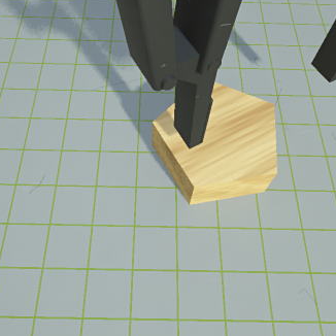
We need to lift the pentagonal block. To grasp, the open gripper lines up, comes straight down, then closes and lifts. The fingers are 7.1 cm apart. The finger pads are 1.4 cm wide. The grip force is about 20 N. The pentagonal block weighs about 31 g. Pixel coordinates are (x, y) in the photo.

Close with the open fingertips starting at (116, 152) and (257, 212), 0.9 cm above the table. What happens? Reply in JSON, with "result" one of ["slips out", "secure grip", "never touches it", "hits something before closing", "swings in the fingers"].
{"result": "slips out"}
